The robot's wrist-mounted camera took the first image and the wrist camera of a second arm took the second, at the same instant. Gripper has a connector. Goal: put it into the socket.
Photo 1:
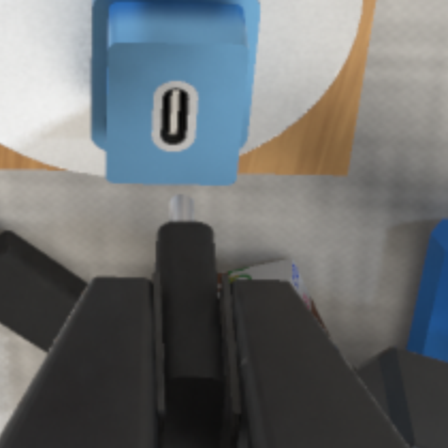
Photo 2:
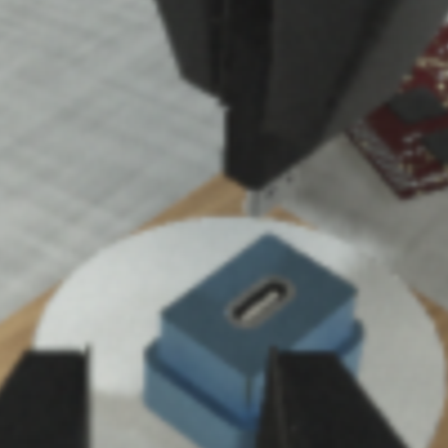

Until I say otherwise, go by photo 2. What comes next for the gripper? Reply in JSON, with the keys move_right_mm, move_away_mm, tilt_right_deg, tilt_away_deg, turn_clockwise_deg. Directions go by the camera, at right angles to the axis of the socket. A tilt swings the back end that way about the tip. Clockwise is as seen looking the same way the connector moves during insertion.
{"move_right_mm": 0.0, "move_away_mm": 0.0, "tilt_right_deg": 0, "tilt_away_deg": 0, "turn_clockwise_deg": 0}
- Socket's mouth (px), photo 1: (174, 116)
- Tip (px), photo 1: (180, 220)
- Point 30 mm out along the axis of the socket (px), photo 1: (184, 305)
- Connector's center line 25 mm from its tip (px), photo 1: (189, 404)
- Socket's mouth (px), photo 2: (260, 301)
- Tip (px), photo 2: (270, 201)
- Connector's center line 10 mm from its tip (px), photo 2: (276, 138)
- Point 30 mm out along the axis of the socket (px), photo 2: (277, 122)
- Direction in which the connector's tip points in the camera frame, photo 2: [0.03, 0.78, 0.62]
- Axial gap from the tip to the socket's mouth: 18 mm
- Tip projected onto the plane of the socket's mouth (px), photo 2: (260, 301)
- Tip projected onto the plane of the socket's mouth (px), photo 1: (174, 116)
